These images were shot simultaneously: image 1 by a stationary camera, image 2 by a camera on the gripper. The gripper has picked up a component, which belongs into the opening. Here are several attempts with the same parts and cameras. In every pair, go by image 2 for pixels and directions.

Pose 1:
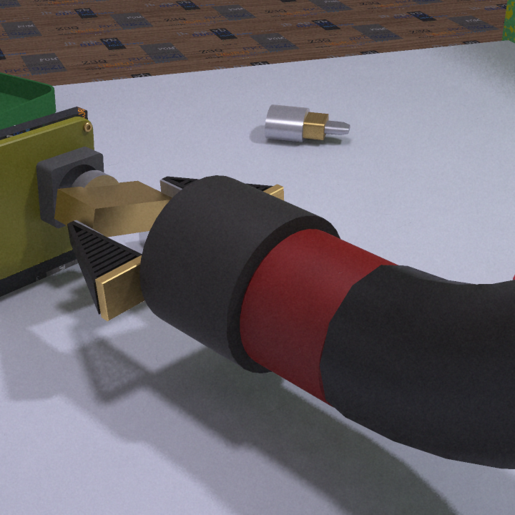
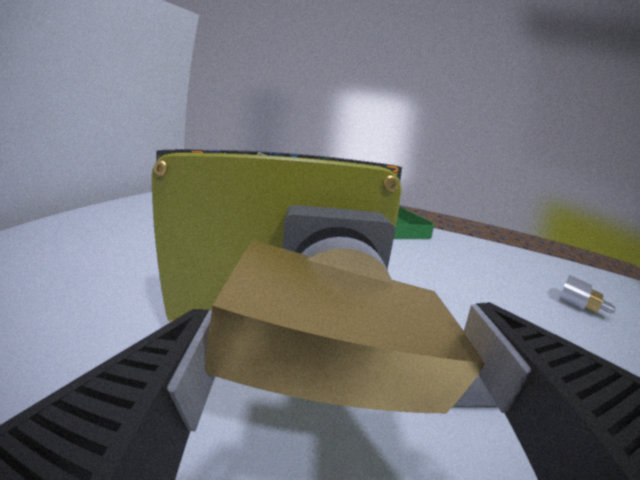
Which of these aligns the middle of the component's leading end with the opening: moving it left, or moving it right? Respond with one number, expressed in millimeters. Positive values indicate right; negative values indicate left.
0.1
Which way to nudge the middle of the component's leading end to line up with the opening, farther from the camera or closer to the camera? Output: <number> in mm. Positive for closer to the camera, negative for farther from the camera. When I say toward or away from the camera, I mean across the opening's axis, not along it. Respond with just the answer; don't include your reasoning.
-0.5
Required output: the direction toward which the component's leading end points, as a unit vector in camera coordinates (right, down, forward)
[-0.02, -0.32, 0.95]

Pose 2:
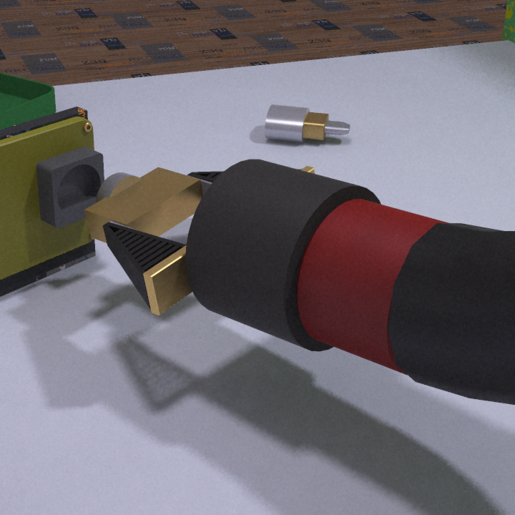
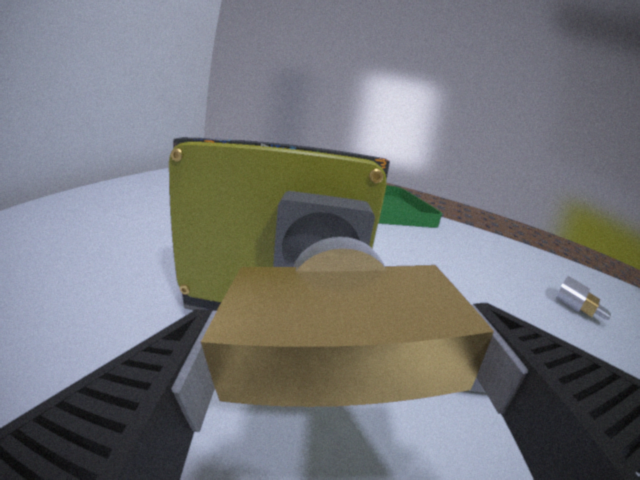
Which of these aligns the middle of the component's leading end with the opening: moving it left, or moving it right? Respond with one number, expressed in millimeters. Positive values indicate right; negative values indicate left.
-6.0
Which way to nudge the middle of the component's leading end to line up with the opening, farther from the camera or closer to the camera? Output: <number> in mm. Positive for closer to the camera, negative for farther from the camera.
-1.1
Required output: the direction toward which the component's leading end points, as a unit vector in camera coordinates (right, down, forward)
[-0.02, -0.32, 0.95]

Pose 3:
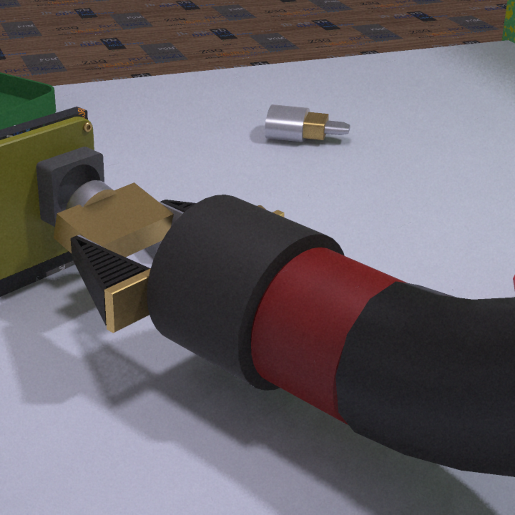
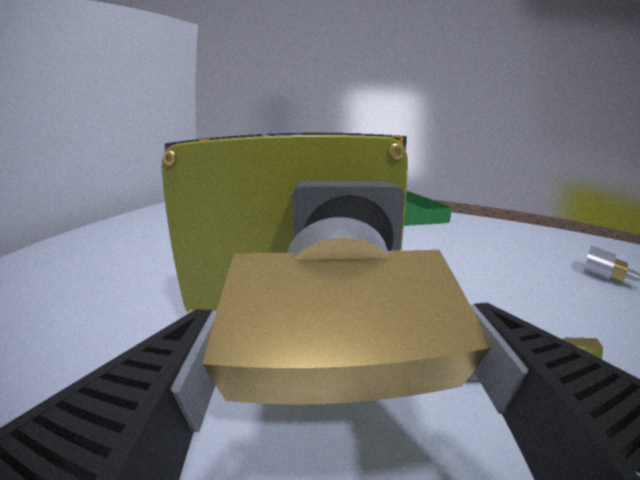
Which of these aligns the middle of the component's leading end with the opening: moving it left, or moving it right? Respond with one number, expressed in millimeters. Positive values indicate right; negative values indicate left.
5.3
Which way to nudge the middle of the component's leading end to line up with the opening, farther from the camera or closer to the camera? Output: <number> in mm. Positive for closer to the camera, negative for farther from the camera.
0.4
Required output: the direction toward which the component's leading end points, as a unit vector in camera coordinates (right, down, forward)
[-0.04, -0.57, 0.82]
